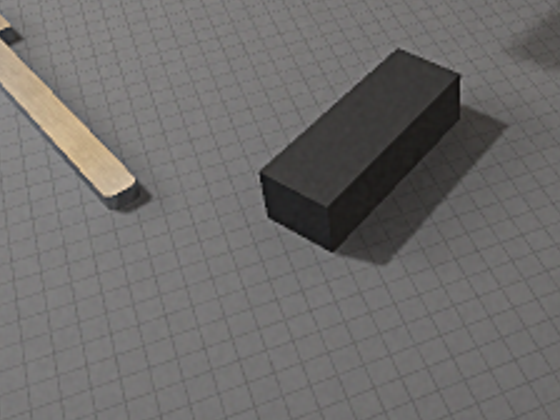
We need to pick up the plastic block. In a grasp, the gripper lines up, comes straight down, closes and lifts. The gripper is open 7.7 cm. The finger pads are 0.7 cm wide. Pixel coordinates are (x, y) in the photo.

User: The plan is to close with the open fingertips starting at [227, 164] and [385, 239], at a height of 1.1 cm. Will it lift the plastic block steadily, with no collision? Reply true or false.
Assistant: true
